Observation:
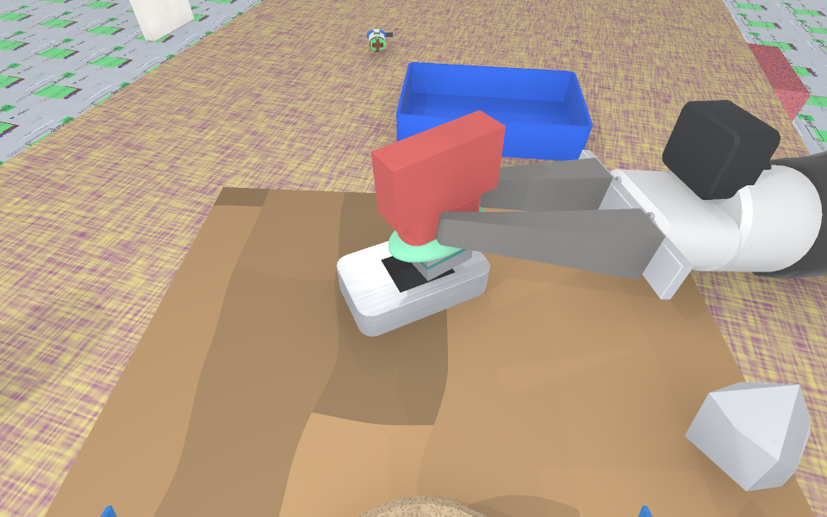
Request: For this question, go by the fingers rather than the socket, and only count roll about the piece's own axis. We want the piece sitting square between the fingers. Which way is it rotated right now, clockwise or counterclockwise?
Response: Right now it's rotated counterclockwise, by 26°.
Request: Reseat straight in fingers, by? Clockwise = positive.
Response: +26°
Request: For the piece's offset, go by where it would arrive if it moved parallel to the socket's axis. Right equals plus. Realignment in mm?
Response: -11 mm
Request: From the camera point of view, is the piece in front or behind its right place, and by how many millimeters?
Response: Behind, 2 mm
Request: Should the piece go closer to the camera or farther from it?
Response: Closer
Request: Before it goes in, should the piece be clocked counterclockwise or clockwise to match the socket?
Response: clockwise
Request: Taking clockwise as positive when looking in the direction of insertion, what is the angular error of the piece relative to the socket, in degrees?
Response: -7°
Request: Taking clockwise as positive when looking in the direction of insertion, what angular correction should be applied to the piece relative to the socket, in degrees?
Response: 7°
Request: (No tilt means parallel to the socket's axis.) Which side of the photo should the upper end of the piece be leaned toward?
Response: The right.
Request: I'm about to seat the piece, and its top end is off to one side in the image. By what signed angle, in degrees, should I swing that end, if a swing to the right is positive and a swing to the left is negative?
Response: 3°
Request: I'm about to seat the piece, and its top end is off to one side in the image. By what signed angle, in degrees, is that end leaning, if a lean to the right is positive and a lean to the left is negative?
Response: -3°
